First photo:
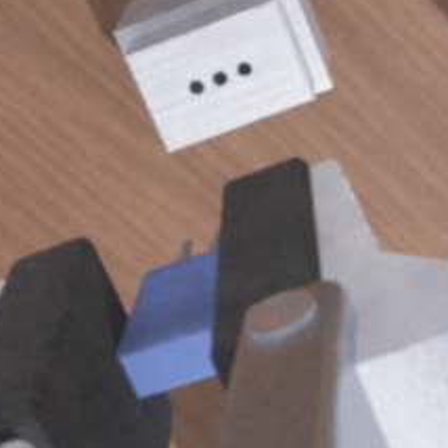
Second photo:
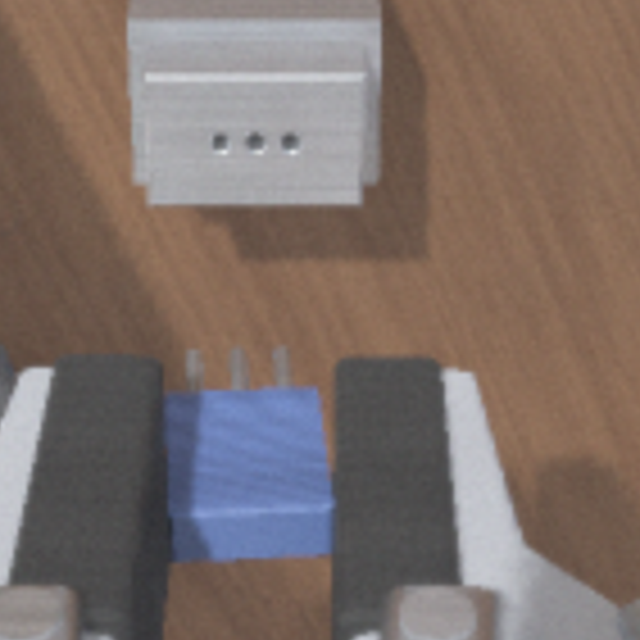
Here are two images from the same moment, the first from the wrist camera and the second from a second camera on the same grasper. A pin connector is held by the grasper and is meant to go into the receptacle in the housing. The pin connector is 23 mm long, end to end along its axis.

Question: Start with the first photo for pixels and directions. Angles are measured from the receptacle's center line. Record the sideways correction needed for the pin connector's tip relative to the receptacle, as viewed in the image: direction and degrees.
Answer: Left, 3°
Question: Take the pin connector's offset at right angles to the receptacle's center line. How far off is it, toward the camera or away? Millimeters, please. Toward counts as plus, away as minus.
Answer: -2.3 mm
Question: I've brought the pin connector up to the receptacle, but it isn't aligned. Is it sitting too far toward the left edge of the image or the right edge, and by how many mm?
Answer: The right edge, 2.7 mm
